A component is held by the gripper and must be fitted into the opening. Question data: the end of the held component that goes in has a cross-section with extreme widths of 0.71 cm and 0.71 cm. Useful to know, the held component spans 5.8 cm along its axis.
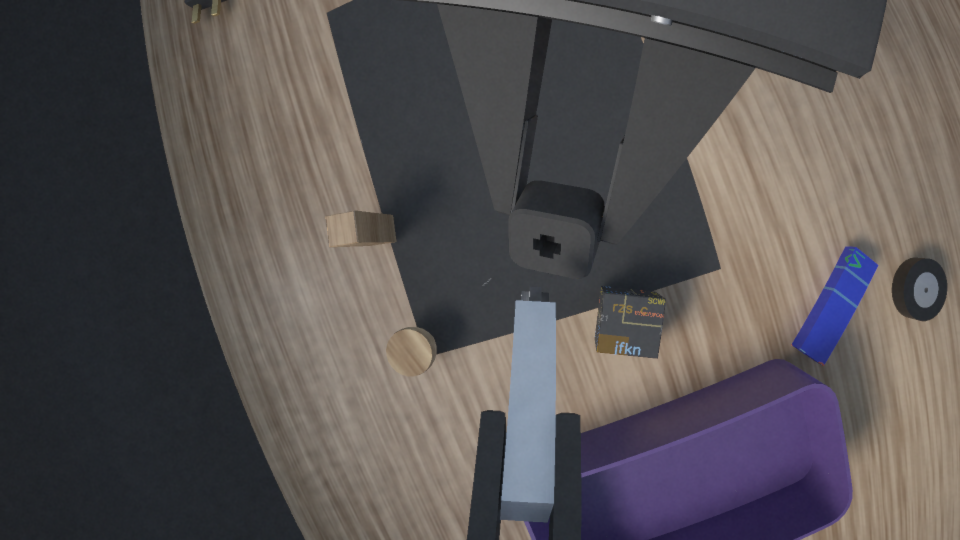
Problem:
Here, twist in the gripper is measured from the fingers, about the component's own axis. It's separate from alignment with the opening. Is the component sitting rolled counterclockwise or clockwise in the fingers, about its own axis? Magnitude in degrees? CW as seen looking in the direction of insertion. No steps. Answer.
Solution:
3 deg clockwise

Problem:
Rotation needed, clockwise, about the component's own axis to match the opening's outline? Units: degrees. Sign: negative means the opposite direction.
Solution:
-3

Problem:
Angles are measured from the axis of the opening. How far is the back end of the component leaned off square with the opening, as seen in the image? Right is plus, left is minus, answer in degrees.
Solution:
15°

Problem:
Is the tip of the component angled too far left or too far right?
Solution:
Too far left

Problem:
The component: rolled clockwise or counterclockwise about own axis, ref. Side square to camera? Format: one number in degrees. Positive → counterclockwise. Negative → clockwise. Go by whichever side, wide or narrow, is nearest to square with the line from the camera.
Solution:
-3

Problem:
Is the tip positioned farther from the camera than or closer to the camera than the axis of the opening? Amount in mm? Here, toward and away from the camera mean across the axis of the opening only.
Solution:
2.4 mm farther

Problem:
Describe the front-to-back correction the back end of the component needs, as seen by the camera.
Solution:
Leaning away from the camera

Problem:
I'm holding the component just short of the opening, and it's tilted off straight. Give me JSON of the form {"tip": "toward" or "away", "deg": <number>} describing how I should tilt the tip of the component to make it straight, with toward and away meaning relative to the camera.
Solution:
{"tip": "toward", "deg": 3}

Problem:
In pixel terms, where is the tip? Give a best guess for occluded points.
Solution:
(534, 295)

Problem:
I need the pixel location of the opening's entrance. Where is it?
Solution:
(546, 246)

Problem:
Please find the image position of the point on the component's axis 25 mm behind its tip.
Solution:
(532, 374)

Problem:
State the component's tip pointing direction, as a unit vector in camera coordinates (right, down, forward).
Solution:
[0.10, -0.69, 0.72]

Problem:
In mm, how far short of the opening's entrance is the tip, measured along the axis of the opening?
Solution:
16.8 mm

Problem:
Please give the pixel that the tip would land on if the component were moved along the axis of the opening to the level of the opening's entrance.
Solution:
(551, 255)

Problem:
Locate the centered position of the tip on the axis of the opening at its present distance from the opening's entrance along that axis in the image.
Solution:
(529, 286)
